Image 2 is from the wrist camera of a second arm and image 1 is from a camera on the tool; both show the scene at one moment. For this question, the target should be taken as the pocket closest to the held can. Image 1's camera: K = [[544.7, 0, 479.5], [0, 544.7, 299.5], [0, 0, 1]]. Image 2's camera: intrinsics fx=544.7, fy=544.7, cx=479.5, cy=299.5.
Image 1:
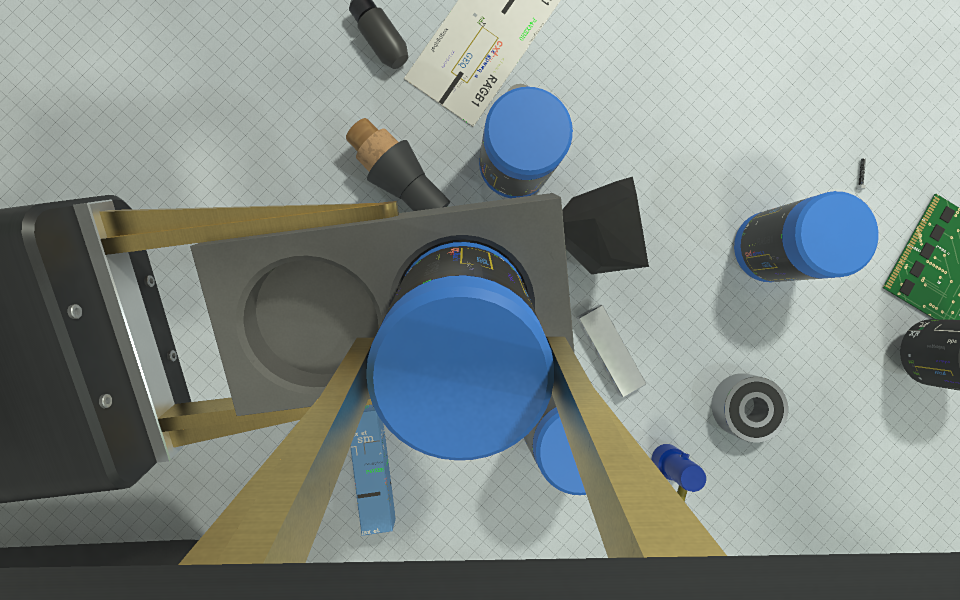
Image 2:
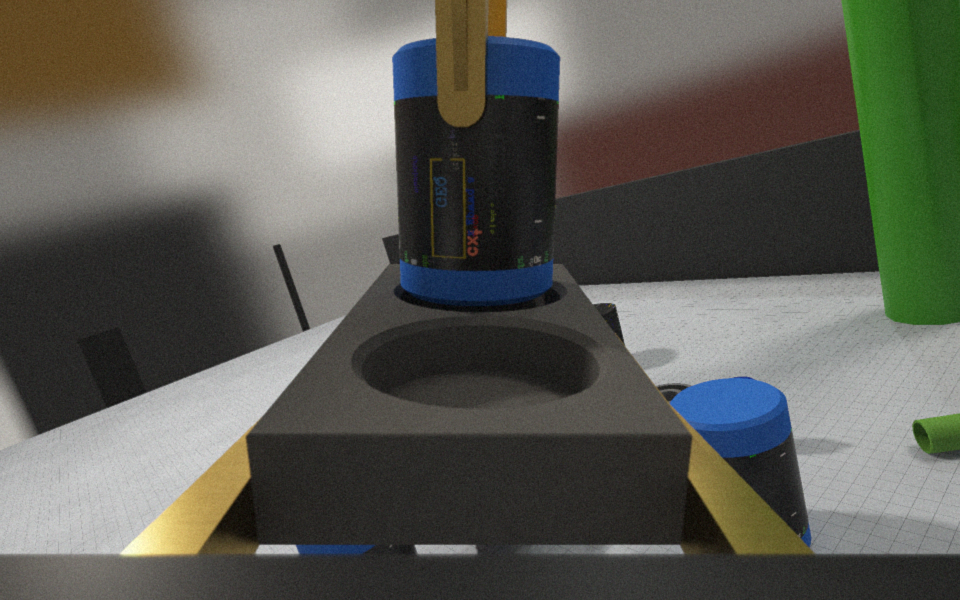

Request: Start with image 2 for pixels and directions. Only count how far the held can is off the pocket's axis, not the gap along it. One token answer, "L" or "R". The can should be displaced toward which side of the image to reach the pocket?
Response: R
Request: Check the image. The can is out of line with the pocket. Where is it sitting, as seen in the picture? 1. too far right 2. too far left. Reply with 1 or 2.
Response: 2
